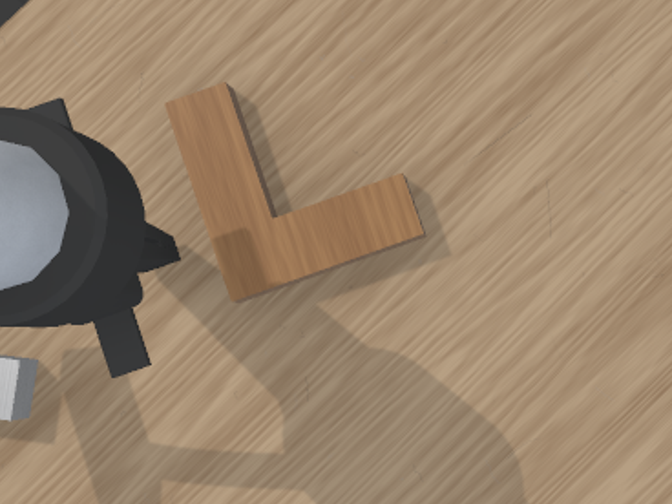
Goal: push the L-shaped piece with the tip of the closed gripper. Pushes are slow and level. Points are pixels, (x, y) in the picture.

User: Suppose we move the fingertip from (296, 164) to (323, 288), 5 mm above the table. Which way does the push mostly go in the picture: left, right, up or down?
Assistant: down

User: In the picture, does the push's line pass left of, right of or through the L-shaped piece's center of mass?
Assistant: Right of it

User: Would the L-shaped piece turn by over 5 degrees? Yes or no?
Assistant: Yes
